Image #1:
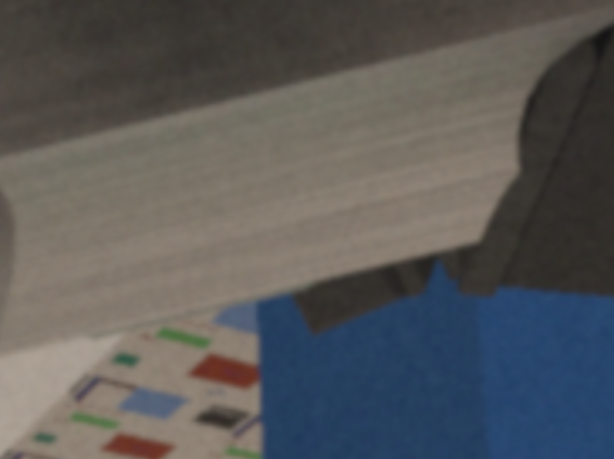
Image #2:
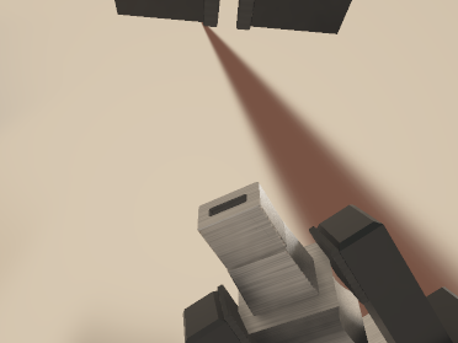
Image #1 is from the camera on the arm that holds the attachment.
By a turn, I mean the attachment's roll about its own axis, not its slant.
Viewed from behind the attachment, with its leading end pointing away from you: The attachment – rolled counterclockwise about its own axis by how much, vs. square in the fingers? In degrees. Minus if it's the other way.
18

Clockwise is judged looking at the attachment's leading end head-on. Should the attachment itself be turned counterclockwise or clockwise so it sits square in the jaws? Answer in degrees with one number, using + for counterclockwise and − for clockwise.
18
